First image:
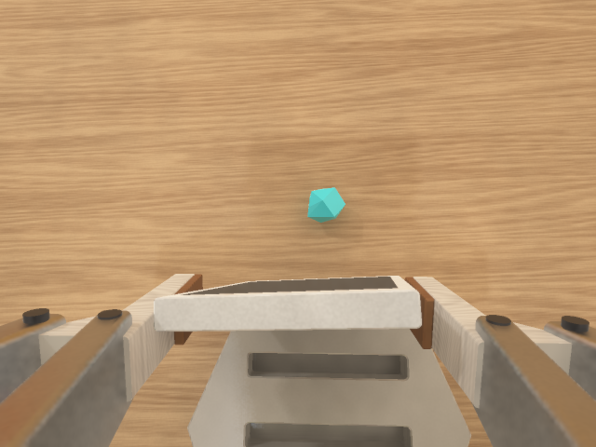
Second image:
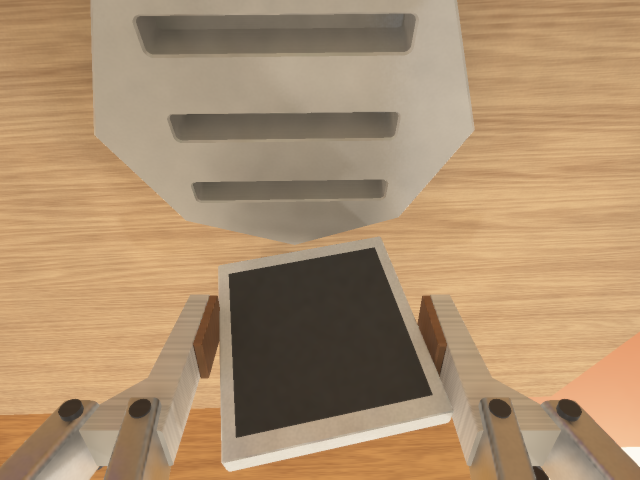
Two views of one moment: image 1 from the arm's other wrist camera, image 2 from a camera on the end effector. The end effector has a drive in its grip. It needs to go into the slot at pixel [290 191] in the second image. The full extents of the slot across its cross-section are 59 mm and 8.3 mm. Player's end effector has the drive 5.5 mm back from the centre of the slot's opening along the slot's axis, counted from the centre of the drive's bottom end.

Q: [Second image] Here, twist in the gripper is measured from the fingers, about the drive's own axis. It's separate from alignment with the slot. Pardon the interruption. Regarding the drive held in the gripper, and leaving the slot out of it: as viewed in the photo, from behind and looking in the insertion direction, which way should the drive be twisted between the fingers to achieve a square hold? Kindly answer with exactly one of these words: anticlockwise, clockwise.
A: clockwise
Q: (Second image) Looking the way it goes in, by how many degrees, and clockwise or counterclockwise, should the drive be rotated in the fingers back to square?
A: It should be rotated 3° clockwise back to square.
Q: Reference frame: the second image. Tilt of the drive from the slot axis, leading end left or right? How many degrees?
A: 9° left
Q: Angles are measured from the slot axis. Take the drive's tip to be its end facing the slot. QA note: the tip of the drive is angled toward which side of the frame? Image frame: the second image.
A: Left
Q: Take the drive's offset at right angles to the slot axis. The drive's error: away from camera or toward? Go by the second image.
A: Away from the camera.
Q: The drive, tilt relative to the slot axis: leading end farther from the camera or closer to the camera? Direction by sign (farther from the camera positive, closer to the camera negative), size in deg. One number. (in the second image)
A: 9
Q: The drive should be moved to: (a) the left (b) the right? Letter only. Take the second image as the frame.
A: a
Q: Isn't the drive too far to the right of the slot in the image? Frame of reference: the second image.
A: Yes
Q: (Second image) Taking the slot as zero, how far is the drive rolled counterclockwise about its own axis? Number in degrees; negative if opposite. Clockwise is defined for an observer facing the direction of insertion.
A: 3
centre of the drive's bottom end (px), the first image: x=320, y=288
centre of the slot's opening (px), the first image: x=327, y=366
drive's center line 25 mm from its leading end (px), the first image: x=309, y=295
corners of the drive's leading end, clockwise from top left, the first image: x=246, y=281, x=400, y=275, x=402, y=296, x=246, y=301
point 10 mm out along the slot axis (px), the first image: x=328, y=370
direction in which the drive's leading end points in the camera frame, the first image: [0.20, 0.09, 0.98]
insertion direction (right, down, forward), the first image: [0.03, 0.23, 0.97]
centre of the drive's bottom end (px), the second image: x=301, y=257
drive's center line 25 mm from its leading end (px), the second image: x=314, y=314
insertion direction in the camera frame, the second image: [-0.02, -0.80, 0.60]
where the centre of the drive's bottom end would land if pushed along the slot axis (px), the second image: x=301, y=244
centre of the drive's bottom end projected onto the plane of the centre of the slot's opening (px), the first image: x=320, y=289
